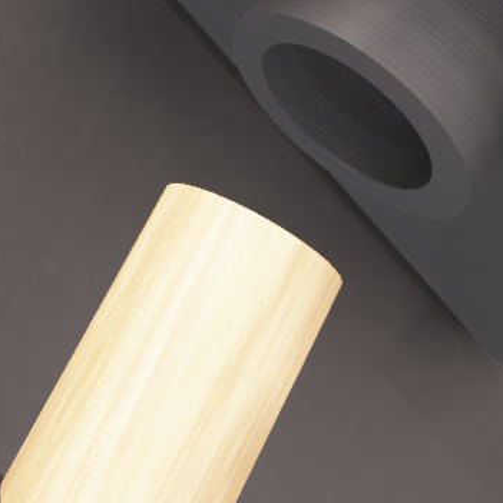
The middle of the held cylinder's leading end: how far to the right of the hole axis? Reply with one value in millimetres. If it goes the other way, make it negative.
0.7

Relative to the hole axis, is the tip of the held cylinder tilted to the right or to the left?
Left

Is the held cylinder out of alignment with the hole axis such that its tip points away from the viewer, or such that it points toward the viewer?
Toward

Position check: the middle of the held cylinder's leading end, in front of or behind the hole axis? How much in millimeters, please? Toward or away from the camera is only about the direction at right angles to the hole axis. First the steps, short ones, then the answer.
Tip at (251, 235), hole at (342, 117)
Gap along the axis ≈ 13.1 mm
Pushed straight in, it lands at (355, 116)
Its miss has a component of 8.5 px toward the viewer
Scale that way ≈ 5.17 px/mm
Offset = 8.5 / 5.17 = 1.6 mm
=> In front, 1.6 mm
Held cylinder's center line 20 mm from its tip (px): (121, 484)
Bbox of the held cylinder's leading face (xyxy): [166, 183, 342, 287]
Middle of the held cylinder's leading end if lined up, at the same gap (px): (239, 233)
